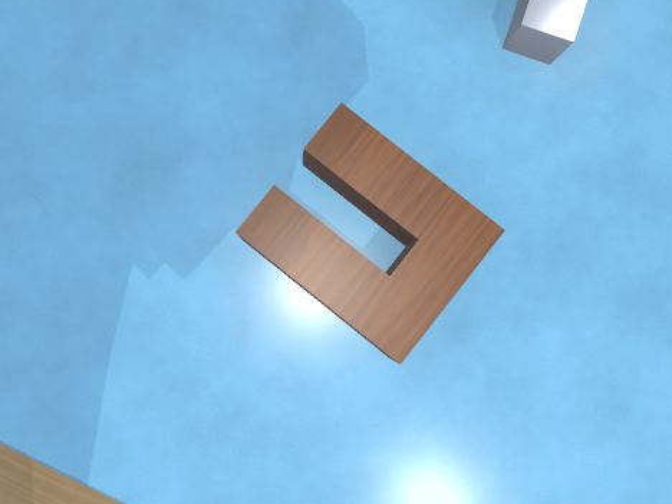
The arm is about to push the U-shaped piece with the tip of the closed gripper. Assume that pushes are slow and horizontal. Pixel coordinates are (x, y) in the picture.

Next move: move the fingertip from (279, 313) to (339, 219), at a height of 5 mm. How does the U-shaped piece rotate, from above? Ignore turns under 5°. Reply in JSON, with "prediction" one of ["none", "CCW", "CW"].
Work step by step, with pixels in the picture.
In the picture, it goes mostly up.
The center of mass is at (371, 239).
The push's line passes left of the center of mass.
Pushing up, left of the center of mass, turns it clockwise.
Answer: {"prediction": "CW"}
